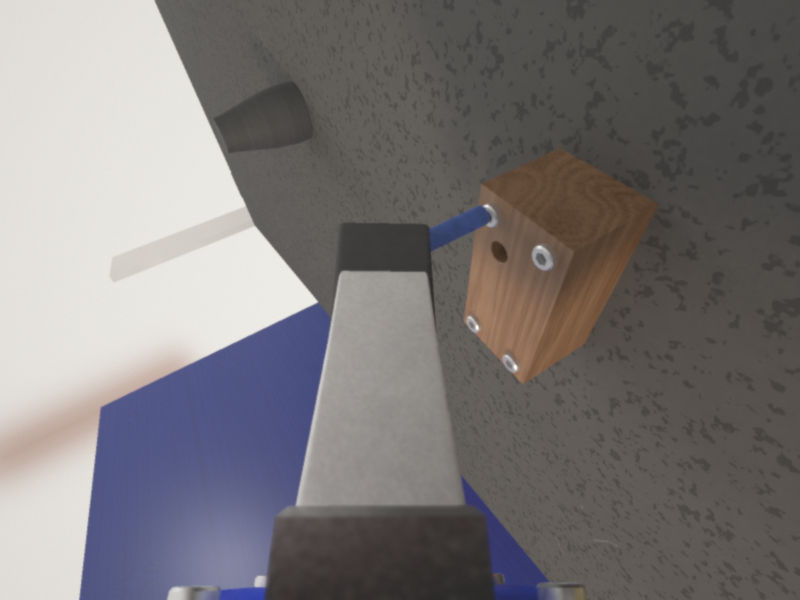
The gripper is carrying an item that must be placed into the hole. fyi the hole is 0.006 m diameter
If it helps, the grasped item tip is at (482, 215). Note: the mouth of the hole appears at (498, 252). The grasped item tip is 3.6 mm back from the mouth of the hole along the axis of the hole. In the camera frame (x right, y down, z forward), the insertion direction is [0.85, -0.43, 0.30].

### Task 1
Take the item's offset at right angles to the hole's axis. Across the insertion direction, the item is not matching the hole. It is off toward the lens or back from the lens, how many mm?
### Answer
Toward the lens, 6.3 mm.
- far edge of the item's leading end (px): (477, 218)
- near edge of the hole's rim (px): (505, 250)
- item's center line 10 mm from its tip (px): (447, 231)
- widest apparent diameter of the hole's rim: 24 px
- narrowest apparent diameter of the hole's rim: 13 px
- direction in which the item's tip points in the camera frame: [0.85, -0.43, 0.30]
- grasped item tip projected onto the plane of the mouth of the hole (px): (494, 209)
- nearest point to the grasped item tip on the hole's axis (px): (487, 258)
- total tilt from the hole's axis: 0.0°
